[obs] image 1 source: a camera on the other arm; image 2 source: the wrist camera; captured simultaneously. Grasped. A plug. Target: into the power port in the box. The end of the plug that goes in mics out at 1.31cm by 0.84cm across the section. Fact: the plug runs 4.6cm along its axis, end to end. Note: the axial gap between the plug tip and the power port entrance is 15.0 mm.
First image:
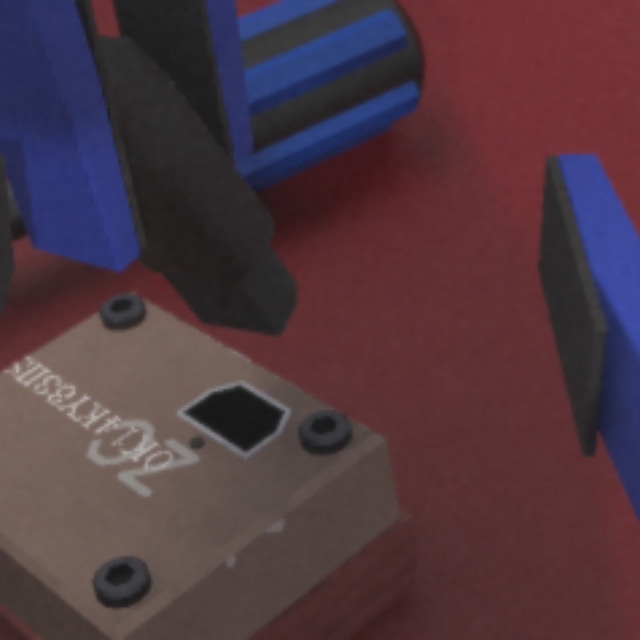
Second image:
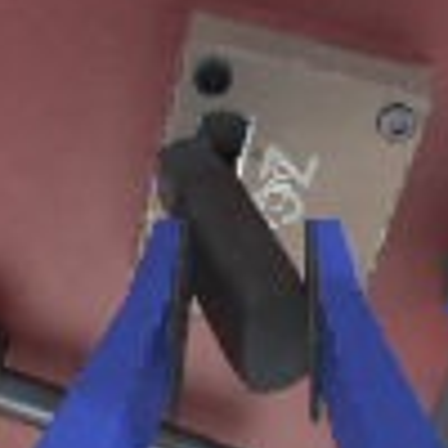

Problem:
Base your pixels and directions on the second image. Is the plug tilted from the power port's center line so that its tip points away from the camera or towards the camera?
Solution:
Towards
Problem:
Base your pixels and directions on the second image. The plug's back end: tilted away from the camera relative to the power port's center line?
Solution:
Yes
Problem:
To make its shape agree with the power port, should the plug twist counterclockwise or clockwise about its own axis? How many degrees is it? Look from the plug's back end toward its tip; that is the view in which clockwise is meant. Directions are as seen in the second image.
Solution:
Clockwise, 15°
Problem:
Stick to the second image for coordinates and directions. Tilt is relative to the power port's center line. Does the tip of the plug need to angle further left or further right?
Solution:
Further right
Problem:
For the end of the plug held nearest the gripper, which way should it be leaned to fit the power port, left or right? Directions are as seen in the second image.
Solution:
left
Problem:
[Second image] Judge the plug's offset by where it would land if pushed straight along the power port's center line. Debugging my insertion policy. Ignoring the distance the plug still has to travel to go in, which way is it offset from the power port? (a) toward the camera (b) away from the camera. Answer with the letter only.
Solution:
a
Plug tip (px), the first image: (255, 304)
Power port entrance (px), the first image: (238, 415)
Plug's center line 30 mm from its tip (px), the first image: (142, 159)
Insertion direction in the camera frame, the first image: [0.16, 0.85, 0.51]
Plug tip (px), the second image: (180, 171)
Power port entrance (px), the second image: (218, 146)
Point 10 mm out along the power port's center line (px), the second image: (216, 170)
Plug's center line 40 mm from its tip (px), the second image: (262, 316)
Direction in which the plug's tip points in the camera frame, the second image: [-0.35, -0.55, 0.76]
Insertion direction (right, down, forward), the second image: [0.00, -0.47, 0.88]
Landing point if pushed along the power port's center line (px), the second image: (186, 135)
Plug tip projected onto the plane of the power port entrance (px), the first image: (274, 393)
